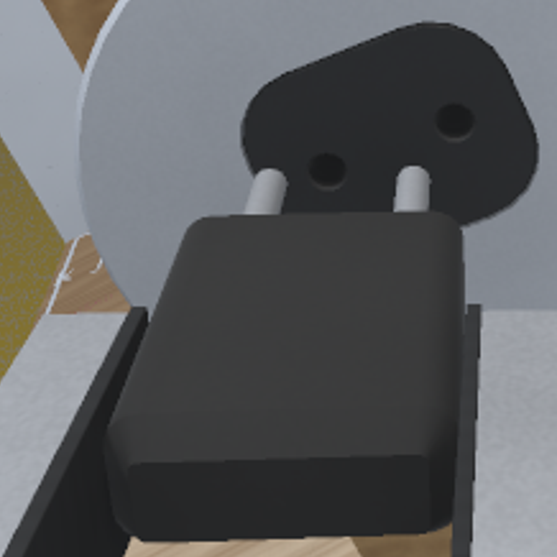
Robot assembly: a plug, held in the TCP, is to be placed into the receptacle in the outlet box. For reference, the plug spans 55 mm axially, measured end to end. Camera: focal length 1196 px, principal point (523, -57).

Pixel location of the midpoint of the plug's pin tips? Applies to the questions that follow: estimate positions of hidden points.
(342, 179)
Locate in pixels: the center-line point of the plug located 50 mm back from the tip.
(289, 459)
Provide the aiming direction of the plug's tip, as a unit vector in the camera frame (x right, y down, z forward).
[-0.04, -0.34, 0.94]
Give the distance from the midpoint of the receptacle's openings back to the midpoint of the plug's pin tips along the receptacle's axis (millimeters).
3 mm
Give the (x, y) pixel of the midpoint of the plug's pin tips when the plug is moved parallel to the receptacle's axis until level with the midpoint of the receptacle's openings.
(346, 167)
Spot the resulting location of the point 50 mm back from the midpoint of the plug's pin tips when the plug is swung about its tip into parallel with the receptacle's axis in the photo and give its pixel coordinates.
(270, 440)
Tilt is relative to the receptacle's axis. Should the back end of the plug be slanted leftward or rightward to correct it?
It should be slanted leftward.
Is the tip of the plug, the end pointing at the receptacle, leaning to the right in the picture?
No
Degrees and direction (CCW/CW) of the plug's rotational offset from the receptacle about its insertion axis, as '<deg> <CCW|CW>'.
22.6 CW
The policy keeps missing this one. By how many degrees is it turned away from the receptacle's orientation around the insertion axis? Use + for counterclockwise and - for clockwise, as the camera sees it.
-22.6°
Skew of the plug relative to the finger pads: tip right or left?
left
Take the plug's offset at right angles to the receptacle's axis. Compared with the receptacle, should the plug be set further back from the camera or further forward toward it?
Further forward
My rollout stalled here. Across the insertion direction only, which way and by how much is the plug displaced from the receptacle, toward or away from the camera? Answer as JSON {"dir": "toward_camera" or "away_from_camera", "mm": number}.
{"dir": "away_from_camera", "mm": 4}
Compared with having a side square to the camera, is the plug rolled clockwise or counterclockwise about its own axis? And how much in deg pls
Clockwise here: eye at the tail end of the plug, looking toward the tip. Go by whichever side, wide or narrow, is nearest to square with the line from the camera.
counterclockwise, 12.3°
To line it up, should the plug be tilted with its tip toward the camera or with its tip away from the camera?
Tilt it 2.0° with its tip away from the camera.
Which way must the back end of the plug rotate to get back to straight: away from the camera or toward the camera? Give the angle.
Toward the camera, 2.0°
